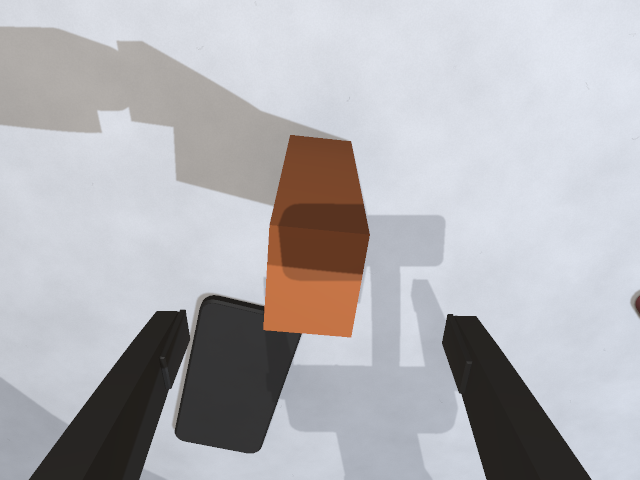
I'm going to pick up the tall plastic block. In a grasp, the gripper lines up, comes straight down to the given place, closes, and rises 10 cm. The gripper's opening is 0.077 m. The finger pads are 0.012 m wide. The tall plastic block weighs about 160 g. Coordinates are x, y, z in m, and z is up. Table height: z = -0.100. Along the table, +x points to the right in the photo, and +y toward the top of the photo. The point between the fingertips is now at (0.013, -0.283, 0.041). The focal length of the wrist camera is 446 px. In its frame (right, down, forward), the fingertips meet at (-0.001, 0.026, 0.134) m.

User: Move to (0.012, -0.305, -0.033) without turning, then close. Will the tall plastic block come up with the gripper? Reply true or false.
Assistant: true
